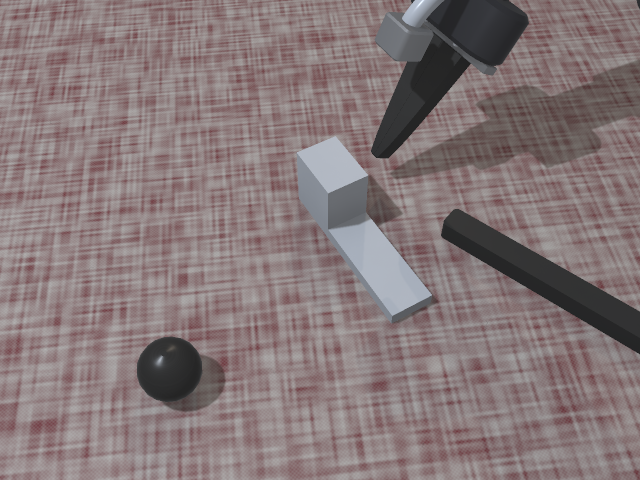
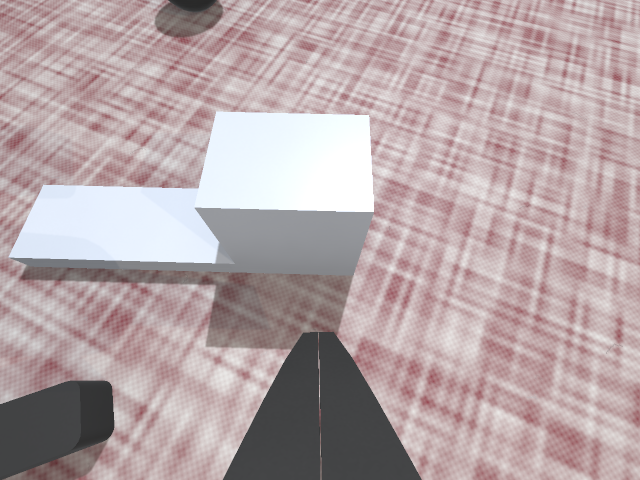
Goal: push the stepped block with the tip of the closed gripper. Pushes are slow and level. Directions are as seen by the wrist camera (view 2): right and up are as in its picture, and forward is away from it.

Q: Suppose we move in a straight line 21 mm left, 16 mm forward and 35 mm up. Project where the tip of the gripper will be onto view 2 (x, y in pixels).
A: (259, 234)

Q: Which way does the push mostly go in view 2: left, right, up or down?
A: up

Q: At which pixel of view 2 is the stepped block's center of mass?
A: (247, 212)

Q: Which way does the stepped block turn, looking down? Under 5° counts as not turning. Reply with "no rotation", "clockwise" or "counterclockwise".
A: no rotation

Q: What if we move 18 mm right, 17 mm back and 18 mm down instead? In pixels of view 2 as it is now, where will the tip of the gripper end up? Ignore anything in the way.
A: (393, 454)

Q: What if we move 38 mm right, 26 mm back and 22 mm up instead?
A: (497, 292)

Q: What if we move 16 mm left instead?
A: (264, 351)
